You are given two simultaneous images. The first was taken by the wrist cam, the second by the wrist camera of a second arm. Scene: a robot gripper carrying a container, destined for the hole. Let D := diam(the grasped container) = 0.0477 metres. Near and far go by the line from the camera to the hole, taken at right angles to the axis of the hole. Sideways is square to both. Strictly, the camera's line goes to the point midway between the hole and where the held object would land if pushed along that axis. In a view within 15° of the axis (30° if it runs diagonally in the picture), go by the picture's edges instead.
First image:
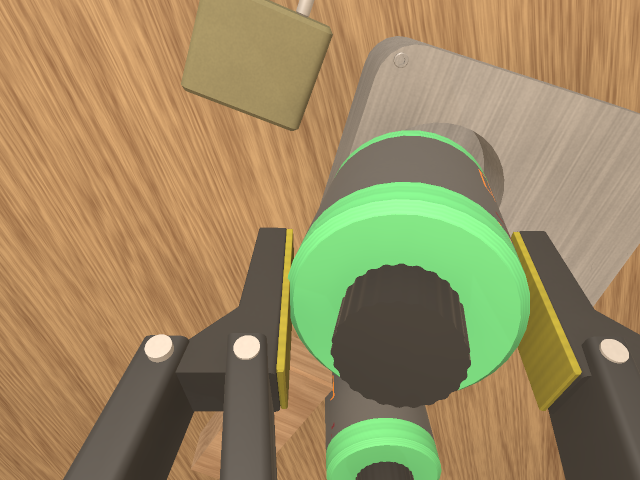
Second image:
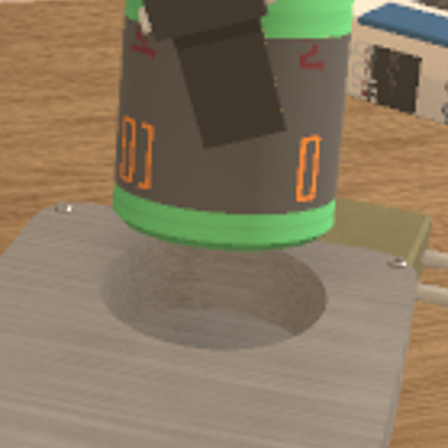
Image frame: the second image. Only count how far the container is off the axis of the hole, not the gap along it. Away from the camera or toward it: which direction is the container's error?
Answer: Away from the camera.

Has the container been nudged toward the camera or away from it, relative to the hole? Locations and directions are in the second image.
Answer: Away from it

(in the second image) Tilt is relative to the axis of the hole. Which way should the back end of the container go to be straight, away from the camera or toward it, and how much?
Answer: Toward the camera, 11.7 degrees.

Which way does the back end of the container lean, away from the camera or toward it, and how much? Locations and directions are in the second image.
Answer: Away from the camera, 11.7 degrees.

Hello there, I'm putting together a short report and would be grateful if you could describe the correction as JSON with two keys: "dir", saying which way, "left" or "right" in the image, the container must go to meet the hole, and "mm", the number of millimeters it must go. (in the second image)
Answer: {"dir": "left", "mm": 0.9}

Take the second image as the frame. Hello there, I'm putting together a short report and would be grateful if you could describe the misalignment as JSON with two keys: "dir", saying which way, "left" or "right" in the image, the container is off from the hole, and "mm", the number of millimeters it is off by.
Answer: {"dir": "right", "mm": 0.9}
